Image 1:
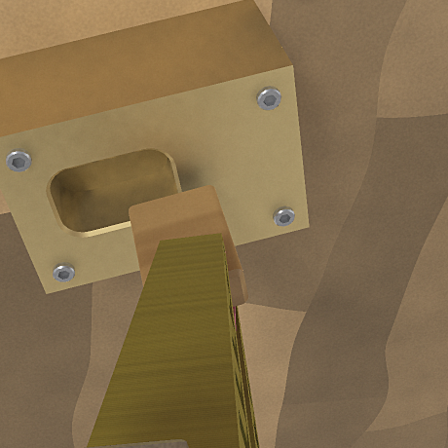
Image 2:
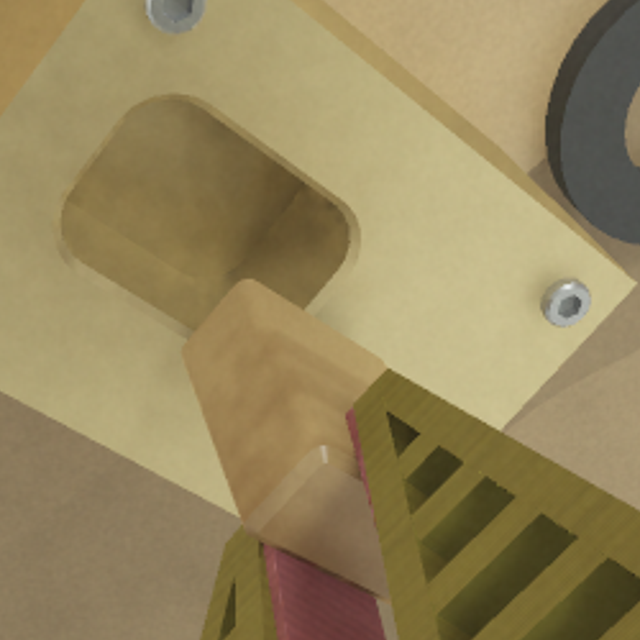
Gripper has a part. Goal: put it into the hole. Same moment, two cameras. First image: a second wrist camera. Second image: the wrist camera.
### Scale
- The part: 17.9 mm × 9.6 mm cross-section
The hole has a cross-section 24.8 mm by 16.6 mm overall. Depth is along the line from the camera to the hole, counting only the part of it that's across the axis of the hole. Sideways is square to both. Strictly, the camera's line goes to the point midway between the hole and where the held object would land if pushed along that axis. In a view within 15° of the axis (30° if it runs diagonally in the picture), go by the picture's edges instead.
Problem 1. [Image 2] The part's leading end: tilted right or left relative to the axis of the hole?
Right
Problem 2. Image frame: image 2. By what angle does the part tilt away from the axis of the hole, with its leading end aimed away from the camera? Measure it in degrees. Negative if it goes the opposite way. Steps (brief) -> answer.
Leading end at x=282, y=354
20 mm back along its center line: x=347, y=495
If it were straight, that would be at x=356, y=484
The difference has a component of 6.0 px away from the camera
At about 9.58 px/mm, that's 6.0 / 9.58 = 0.6 mm
Its back end leans asin(0.6 / 20) = 2° that way, so its leading end points toward the camera
Answer: -2
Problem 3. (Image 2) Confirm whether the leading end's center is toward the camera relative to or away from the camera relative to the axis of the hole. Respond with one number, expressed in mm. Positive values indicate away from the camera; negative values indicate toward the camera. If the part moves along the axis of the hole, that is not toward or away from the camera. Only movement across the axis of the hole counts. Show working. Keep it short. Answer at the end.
Image 2: leading end at x=282, y=354, hole at x=212, y=237
Image 1: leading end at x=174, y=209, hole at x=115, y=194
Let g be the gap along the axis, d the offset away from image 2's camera, and s the offset to the right in image 2
s ≈ 0.3 mm
In image 2 it looks 12.0 mm out along the axis: 0.5 g + 0.86 d = 12.0
In image 1 it looks 11.2 mm across the axis (right is positive): 0.95 d + 0.3 s = 11.2
Solving: g = 3.9 mm, d = 11.7 mm
Answer: 11.7
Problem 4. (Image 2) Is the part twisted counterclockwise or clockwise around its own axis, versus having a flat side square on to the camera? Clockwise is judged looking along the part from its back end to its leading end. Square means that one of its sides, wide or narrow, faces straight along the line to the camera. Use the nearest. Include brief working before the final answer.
Across its leading end, its midline runs from x=255, y=386 to x=311, y=322
Square to the camera, that would run from x=242, y=373 to x=322, y=336
So it's rolled about 29° counterclockwise
Answer: Counterclockwise
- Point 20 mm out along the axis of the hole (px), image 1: x=126, y=259
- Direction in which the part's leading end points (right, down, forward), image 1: [-0.20, -0.65, 0.73]
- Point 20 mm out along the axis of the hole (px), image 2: x=279, y=355
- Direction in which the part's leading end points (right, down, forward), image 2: [-0.25, -0.62, 0.75]
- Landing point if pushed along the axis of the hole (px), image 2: x=270, y=333
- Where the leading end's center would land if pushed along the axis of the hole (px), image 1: x=171, y=198
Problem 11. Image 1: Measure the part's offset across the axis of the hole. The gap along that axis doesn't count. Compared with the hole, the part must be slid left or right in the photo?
Left
